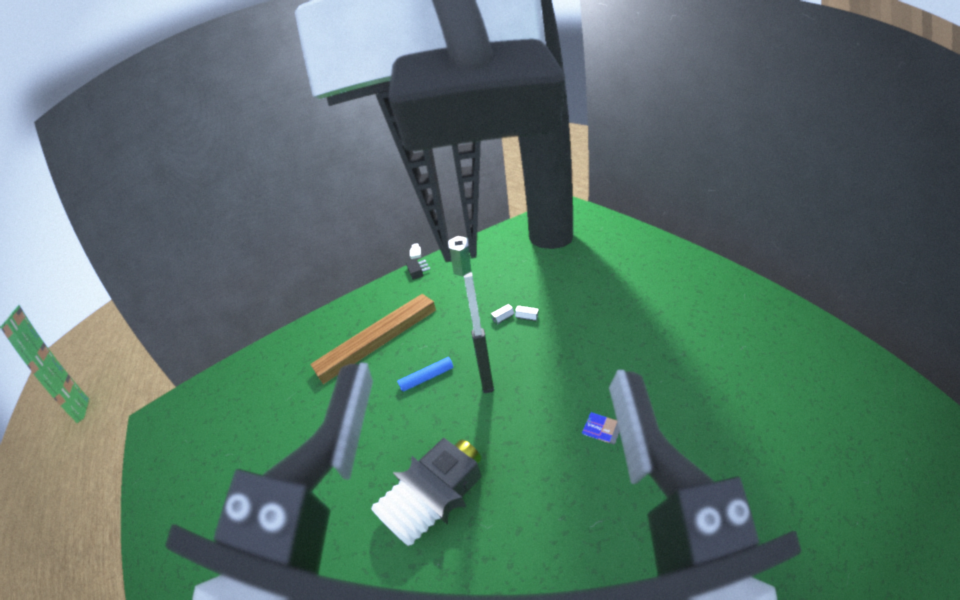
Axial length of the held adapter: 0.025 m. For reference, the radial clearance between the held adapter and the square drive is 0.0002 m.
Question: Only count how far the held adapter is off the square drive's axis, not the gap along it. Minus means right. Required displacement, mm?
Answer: -4 mm
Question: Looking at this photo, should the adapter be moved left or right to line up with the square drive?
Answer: It should be moved right.
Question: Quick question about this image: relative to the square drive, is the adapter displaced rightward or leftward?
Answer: It's displaced leftward.
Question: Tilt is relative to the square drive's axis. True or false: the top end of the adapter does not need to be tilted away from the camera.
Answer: False
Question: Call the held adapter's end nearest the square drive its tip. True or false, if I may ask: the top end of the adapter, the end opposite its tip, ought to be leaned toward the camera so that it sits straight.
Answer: False
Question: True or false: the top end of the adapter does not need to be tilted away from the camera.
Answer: False
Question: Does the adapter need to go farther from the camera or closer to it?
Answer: Farther from the camera, by 3 mm.
